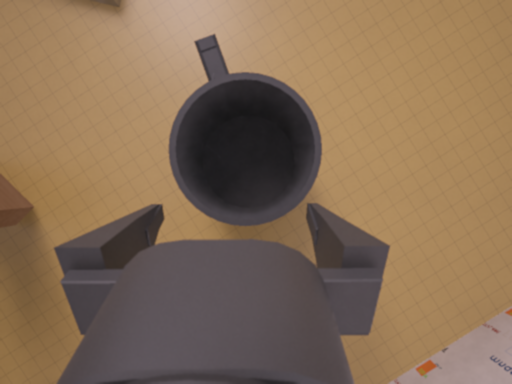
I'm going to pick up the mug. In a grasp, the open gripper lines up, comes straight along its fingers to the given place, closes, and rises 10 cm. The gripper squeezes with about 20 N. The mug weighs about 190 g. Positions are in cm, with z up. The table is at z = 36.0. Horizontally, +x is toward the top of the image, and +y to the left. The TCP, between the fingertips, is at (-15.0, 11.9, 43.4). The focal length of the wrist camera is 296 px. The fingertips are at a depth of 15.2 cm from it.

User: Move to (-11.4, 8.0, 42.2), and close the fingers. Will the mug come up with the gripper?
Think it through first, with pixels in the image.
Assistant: Open fingertips: (242, 143) and (375, 143)
Their height above the table: 6.2 cm
Way in: clear.
The fingers overlap it by 2.1 cm from their tips.
Width at the pads: 0.5 cm
Once gripped, the pads press on it about 10° from head-on.
Weight: about 190 g
Center of mass: (244, 149)
The pads can hold that.
Answer: Yes.
